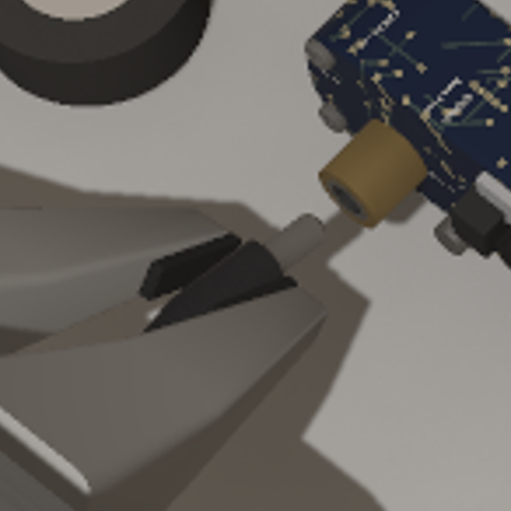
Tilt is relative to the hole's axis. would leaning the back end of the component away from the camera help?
yes
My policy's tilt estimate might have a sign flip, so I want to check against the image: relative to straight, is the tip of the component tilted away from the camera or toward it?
The tip is tilted away from the camera.
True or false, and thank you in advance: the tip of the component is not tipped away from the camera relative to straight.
False
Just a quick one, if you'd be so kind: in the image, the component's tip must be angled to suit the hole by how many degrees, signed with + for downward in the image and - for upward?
-7°
